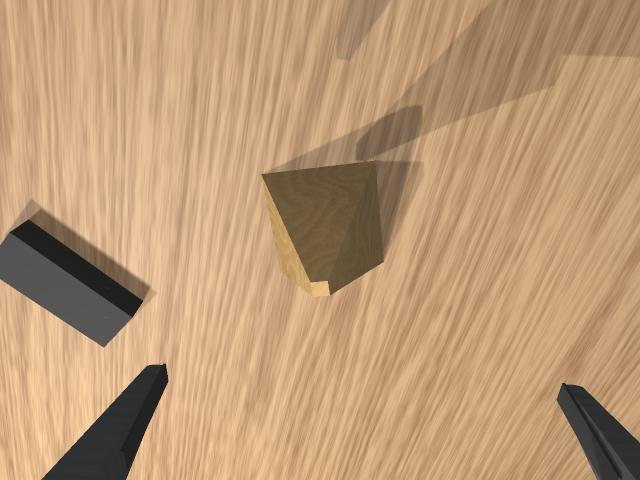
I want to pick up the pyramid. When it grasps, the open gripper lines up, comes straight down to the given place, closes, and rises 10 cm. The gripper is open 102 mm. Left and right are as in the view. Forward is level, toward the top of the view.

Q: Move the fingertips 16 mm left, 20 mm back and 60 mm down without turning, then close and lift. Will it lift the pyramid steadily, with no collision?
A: No.

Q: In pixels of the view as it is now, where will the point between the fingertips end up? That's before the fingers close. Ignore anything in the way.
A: (312, 309)

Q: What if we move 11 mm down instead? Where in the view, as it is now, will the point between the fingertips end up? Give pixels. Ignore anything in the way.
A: (359, 352)

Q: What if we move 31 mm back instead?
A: (357, 462)

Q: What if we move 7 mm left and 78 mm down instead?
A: (337, 245)

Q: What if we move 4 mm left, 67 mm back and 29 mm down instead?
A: (341, 460)

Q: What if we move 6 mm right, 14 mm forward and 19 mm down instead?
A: (383, 295)

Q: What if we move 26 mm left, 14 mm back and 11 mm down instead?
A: (270, 388)

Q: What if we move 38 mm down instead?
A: (356, 299)

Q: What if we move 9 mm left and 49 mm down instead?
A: (331, 282)
